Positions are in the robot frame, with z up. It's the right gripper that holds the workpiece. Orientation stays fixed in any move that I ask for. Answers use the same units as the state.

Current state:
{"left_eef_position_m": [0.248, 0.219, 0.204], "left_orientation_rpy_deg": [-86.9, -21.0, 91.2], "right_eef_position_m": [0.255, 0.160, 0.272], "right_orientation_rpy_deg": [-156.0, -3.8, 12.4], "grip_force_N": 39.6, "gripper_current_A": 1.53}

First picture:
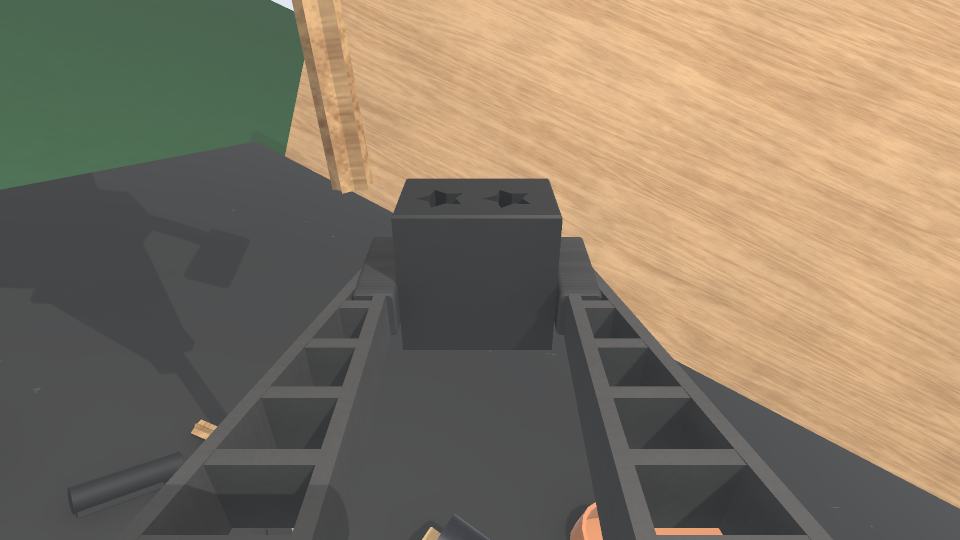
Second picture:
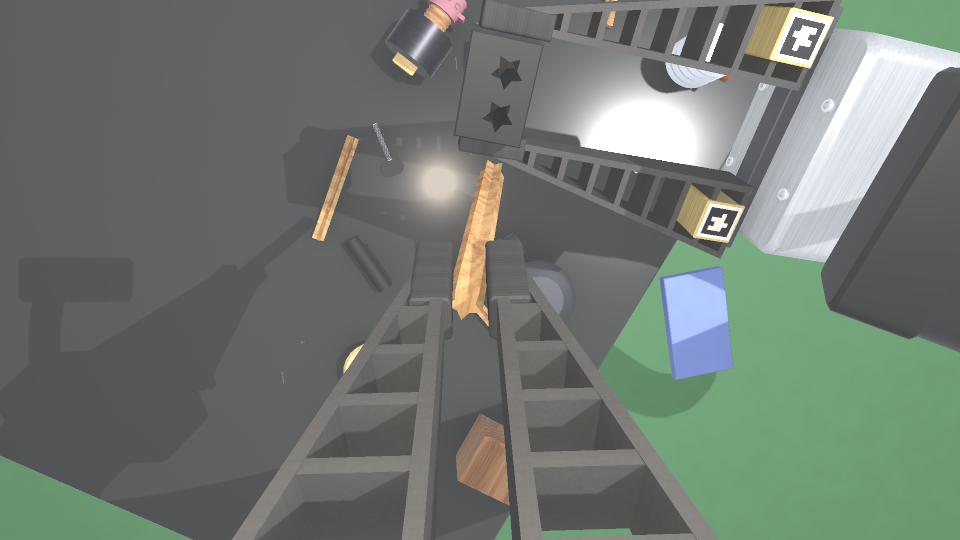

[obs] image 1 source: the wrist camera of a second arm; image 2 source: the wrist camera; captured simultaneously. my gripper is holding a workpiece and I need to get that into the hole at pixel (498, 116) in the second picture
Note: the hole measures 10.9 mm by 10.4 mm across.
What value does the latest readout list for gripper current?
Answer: 1.53 A
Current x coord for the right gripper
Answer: 0.255
